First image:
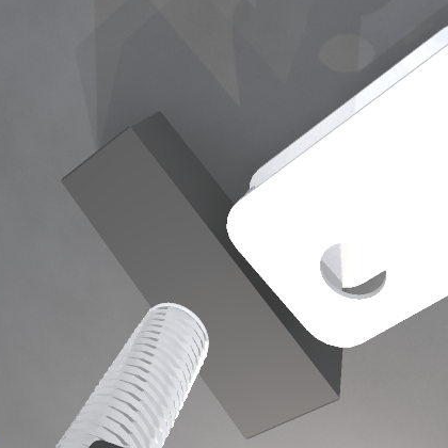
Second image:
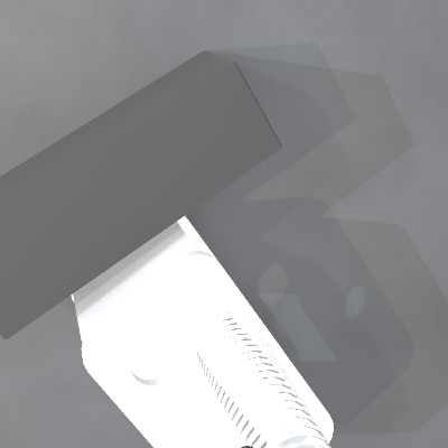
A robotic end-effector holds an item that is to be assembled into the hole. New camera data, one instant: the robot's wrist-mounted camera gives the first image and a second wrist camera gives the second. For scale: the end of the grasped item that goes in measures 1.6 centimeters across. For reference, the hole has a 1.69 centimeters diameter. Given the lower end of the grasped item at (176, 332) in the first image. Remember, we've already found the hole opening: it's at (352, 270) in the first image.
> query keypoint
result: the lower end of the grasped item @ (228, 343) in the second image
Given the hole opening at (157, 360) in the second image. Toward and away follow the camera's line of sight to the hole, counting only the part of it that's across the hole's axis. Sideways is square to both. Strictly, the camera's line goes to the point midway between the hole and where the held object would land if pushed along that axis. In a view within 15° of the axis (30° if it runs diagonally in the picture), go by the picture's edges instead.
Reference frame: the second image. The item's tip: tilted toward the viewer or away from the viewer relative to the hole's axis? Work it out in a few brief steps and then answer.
If it were straight, the item would be seen about 36° from end-on
It's seen about 31° from end-on
Its back end leans 36 - 31 = 5° toward the viewer, so its tip points away from the viewer
=> Away

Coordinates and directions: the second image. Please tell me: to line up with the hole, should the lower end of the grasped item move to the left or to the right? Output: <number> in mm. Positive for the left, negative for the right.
+18.6

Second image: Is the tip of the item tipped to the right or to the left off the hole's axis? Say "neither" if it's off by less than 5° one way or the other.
neither

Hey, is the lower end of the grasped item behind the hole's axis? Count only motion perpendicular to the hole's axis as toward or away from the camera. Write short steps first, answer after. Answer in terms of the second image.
The second image: tip at (228, 343), hole at (157, 360)
The first image: tip at (176, 332), hole at (352, 270)
Let g be the gap along the axis, d the offset away from the second image's camera, and s the offset to the right in the second image
s ≈ 18.6 mm
In the second image it looks 4.0 mm out along the axis: 0.56 g + 0.83 d - 0.06 s = 4.0
In the first image it looks 21.5 mm out along the axis: 0.37 g - 0.51 d - 0.78 s = 21.5
Solving: g = 54.8 mm, d = -30.8 mm
=> No

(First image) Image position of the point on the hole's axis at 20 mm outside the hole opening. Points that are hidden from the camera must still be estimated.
(350, 300)

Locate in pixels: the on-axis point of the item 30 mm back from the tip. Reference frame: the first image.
(129, 413)

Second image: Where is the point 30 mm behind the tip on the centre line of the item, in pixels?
(265, 419)

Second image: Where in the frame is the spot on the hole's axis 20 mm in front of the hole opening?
(171, 398)

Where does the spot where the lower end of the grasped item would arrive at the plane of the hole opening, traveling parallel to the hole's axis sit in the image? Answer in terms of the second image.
(174, 251)

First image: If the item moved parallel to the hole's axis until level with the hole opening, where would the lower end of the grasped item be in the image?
(223, 251)

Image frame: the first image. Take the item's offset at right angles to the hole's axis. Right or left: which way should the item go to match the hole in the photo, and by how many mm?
Right, 34.6 mm

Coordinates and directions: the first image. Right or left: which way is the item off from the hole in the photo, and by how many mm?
Left, 34.6 mm
